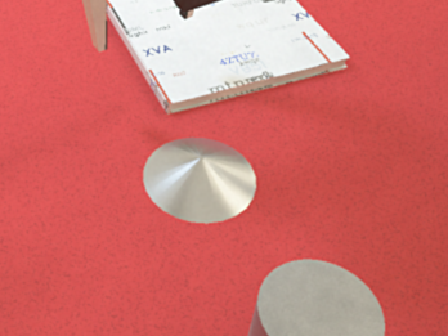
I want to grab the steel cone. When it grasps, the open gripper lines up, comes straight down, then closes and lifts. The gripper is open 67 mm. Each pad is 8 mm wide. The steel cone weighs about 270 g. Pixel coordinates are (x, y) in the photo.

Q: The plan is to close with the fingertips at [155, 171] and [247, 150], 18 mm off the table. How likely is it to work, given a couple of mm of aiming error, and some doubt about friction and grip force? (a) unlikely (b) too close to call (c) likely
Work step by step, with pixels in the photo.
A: Way in: clear.
The fingers overlap it by 3 mm from their tips.
They meet a corner or a slope.
That's too steep for friction to hold.
Answer: a
